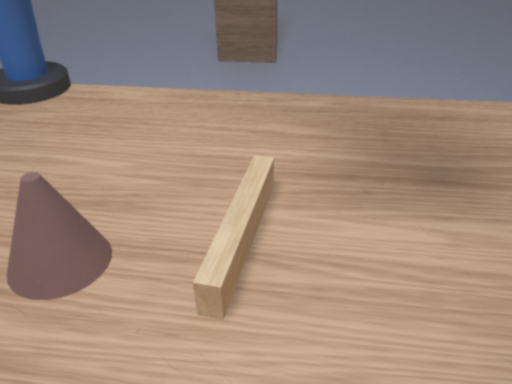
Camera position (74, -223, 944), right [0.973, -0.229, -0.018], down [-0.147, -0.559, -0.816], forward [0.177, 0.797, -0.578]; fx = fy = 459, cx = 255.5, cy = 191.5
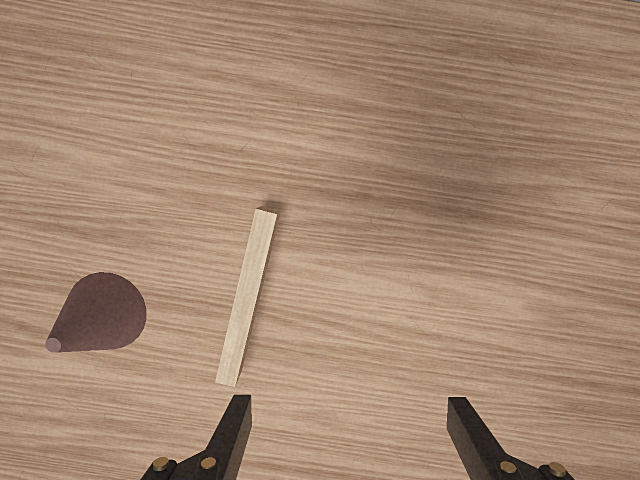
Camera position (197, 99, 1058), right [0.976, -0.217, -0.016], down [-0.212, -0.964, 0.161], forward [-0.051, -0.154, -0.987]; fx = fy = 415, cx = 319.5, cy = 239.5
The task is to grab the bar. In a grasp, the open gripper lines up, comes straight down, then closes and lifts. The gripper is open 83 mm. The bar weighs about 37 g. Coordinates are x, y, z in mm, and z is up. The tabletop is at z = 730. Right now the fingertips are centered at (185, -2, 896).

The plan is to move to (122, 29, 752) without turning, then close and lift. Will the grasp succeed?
Yes

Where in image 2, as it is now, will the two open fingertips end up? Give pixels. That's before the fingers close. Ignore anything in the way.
(196, 284) and (304, 284)
